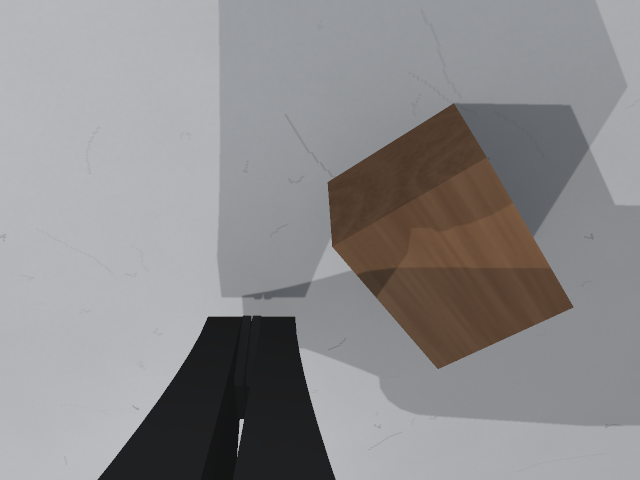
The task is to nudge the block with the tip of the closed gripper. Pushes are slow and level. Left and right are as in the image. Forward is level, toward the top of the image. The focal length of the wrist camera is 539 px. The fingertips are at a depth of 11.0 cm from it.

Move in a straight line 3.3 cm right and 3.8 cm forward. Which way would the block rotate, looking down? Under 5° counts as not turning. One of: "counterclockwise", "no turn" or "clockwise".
clockwise
